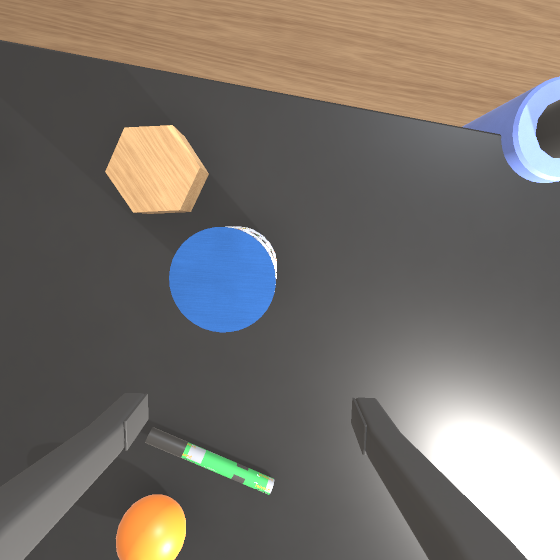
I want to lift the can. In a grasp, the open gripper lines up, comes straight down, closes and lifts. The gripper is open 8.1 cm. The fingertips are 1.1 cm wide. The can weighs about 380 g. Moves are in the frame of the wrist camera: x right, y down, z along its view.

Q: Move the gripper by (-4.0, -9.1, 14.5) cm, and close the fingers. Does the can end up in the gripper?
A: No
